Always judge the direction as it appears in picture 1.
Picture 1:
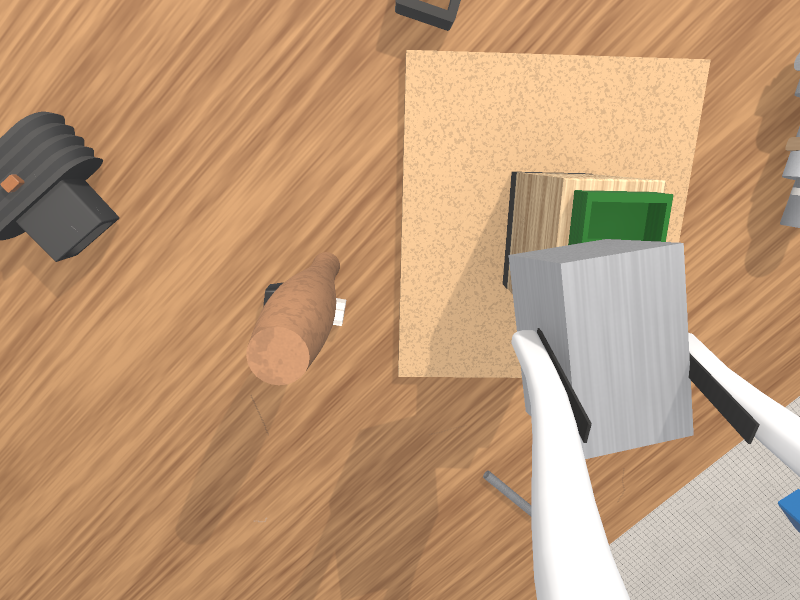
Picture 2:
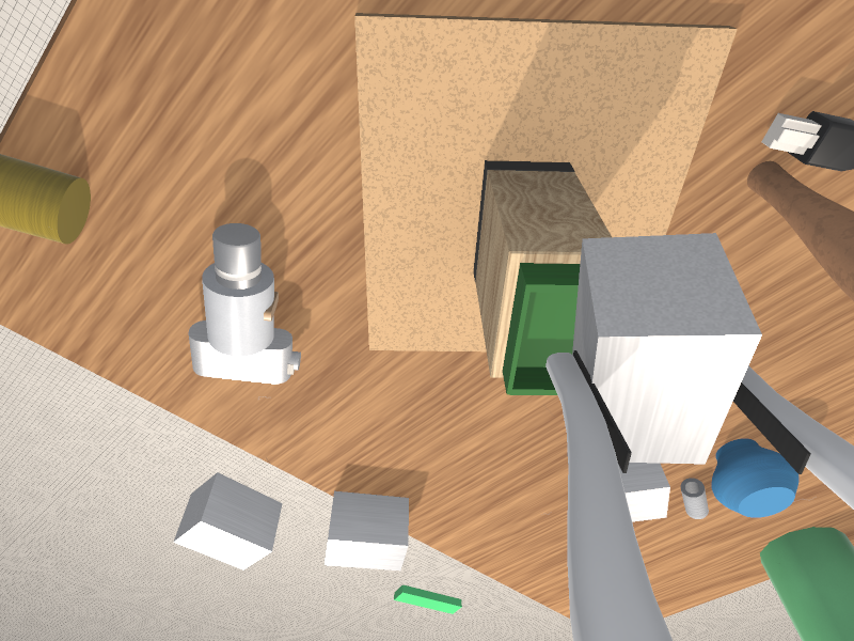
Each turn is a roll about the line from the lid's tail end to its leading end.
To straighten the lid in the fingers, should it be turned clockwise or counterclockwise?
Clockwise

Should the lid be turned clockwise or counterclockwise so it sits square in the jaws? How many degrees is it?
Clockwise, 10 degrees
